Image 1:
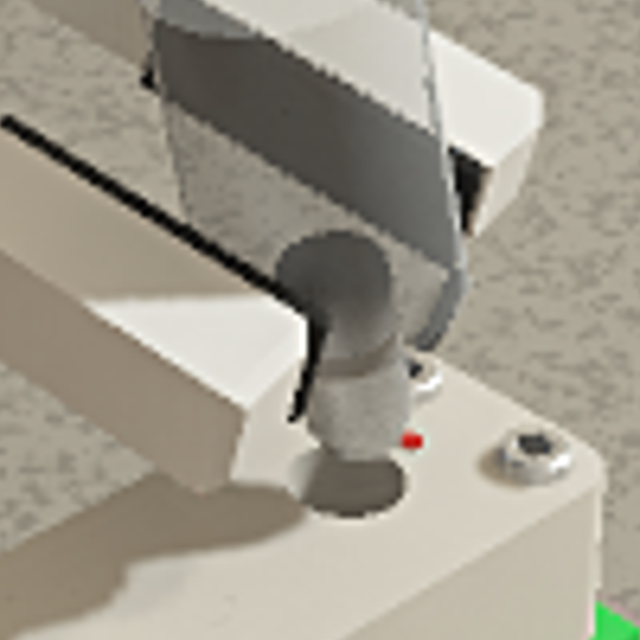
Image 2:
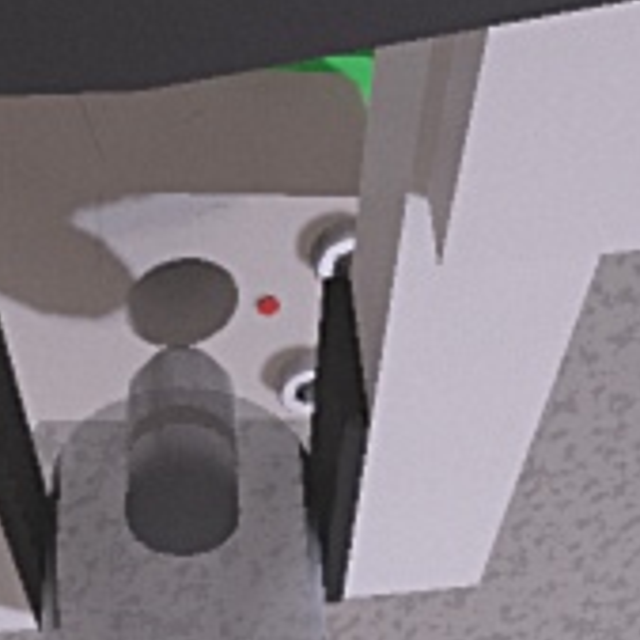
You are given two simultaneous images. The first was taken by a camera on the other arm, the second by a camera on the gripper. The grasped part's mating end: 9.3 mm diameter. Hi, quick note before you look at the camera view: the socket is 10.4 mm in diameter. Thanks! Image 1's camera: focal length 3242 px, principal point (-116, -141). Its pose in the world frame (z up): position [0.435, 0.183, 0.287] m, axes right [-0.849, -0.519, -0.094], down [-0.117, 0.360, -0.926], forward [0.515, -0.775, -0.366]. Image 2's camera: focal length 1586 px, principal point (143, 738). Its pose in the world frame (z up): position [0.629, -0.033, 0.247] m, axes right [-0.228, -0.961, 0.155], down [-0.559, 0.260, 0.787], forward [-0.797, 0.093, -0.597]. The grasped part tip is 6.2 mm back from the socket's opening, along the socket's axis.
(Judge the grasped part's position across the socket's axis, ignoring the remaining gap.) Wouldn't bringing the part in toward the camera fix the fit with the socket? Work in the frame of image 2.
Yes
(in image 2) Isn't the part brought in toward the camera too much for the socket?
No
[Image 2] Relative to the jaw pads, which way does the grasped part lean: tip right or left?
right
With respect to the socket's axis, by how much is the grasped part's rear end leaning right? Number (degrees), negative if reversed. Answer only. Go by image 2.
-7
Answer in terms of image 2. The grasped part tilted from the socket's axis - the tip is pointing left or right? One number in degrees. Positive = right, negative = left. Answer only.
7
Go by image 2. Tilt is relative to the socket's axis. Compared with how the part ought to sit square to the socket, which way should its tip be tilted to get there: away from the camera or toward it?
Toward it
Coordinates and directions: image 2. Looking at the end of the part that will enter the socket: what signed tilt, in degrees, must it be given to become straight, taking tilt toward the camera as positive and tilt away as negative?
7°
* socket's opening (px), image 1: (345, 480)
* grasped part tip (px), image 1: (363, 435)
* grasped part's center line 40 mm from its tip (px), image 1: (287, 35)
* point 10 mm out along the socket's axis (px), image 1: (348, 382)
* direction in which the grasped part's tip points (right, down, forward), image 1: [0.22, 0.86, 0.46]
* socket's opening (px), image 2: (181, 304)
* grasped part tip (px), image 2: (181, 374)
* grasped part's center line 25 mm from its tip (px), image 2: (183, 581)
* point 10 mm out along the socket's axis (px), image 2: (199, 385)
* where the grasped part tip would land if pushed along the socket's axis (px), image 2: (170, 325)
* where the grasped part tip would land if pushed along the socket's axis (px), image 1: (361, 496)
